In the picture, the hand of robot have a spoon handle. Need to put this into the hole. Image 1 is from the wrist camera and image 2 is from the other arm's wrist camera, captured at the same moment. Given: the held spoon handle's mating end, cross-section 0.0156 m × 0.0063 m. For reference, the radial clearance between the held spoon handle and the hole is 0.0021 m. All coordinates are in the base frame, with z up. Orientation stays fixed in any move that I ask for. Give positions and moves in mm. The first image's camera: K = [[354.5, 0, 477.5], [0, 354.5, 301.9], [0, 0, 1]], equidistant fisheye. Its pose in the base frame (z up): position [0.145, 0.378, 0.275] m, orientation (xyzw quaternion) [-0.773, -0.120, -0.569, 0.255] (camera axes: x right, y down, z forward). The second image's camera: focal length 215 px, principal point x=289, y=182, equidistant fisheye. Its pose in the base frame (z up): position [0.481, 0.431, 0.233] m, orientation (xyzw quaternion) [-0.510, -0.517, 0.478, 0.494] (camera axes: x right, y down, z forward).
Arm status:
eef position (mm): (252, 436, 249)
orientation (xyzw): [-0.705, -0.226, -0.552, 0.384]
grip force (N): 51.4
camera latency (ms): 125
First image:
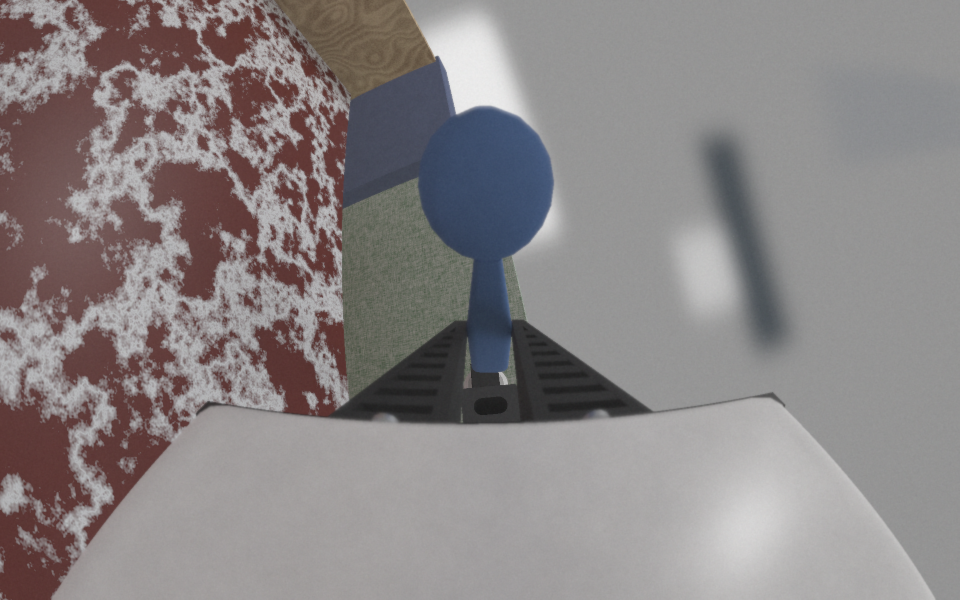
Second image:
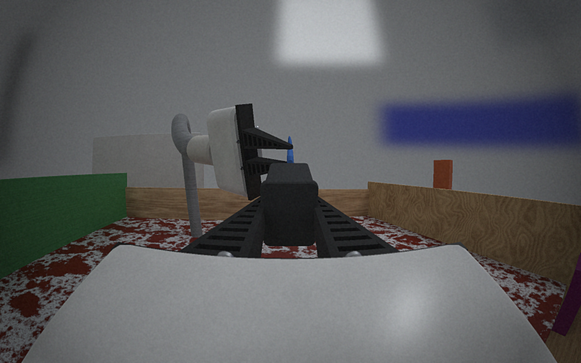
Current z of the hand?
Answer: 249 mm

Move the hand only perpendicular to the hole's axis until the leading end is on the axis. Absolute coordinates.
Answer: (252, 435, 249)

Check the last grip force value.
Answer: 51.4 N
